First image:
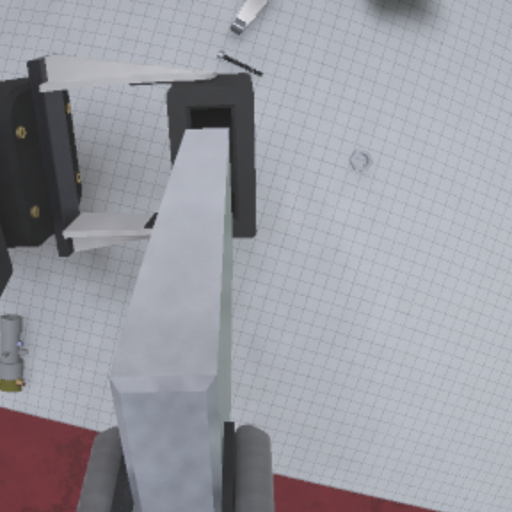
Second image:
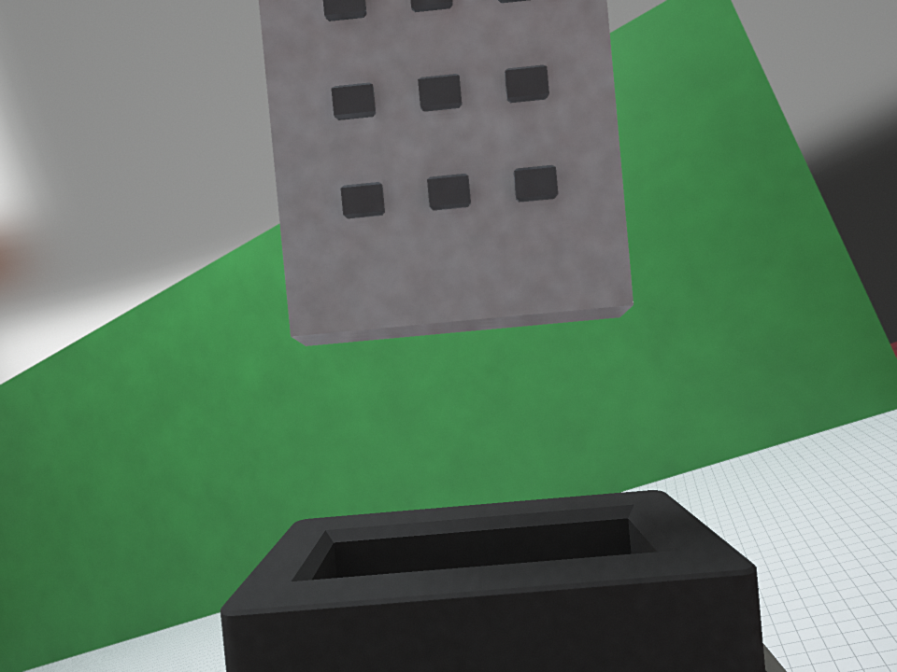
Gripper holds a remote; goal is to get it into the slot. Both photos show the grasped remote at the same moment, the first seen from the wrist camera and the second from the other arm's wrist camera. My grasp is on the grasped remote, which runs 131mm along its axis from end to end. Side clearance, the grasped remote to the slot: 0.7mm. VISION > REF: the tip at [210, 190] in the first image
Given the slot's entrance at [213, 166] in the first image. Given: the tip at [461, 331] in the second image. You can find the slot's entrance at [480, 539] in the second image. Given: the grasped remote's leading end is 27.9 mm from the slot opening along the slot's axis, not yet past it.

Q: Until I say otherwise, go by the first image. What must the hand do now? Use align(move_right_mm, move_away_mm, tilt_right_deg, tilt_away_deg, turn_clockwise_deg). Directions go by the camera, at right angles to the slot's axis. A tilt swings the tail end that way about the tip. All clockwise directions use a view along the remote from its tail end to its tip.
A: align(0.0, 0.0, 0, 0, 0)
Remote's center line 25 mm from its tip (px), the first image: [207, 217]
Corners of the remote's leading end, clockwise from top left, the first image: [190, 132], [224, 131], [228, 244], [198, 245]
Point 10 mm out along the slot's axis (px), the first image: [212, 174]
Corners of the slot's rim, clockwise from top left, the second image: [332, 532], [627, 508], [662, 546], [306, 575]
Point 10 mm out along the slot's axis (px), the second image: [473, 464]
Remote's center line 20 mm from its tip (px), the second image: [448, 181]
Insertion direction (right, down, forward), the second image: [0.09, 1.00, 0.01]
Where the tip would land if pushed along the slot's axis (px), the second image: [480, 539]
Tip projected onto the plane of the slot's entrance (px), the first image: [213, 166]
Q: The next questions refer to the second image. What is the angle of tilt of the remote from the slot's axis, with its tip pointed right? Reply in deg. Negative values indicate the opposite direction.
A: 0
